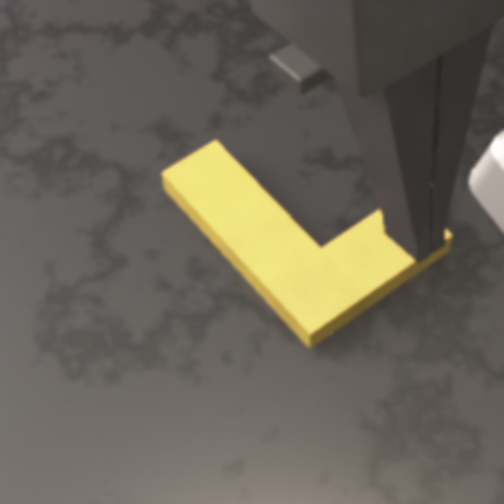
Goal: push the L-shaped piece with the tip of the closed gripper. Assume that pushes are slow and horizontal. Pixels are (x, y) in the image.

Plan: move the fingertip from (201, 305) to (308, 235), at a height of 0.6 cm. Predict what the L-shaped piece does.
It slides along with almost no turn.
